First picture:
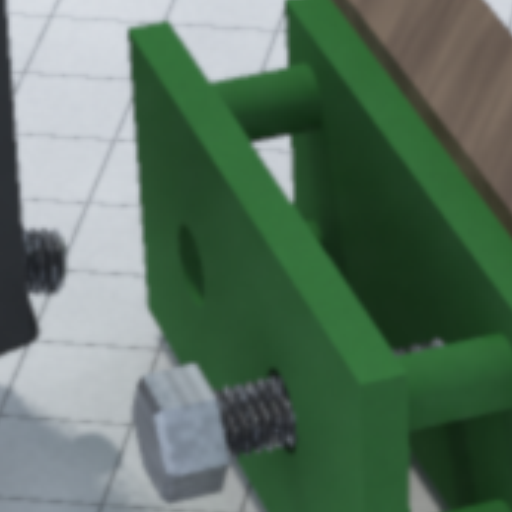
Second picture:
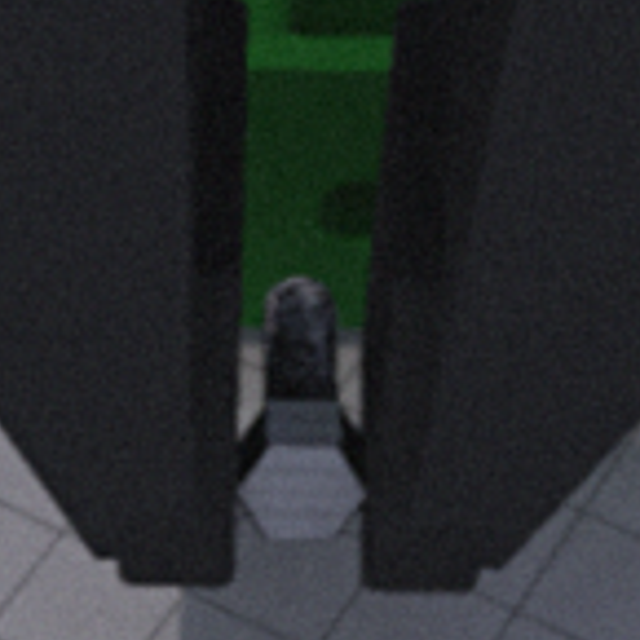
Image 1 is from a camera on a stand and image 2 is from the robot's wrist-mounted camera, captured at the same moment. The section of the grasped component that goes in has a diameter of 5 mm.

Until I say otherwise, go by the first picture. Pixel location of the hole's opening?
[191, 264]
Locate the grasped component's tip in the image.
[56, 262]
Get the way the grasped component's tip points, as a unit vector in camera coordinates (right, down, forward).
[0.88, 0.01, 0.48]
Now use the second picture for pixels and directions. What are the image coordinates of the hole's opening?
[361, 213]
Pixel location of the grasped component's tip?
[300, 308]
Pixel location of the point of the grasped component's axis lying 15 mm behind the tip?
[301, 432]
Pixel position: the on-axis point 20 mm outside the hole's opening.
[362, 433]
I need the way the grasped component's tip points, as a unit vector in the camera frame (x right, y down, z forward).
[0.04, -0.65, 0.76]
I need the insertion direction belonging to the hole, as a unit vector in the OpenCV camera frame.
[0.04, -0.83, 0.56]
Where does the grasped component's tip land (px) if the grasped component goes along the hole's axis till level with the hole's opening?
[301, 213]
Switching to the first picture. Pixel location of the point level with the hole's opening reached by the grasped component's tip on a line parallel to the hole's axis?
[174, 237]
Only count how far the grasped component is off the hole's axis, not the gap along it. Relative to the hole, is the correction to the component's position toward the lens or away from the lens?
Toward the lens
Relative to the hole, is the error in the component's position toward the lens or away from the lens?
Away from the lens
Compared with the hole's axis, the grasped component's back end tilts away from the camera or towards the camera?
Towards
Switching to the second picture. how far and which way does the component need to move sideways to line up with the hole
4.2 mm right
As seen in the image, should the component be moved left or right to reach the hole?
Right
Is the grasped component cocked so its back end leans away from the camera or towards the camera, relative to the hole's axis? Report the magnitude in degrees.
16° towards
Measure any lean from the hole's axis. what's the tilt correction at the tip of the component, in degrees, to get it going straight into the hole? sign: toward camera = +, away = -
+16°
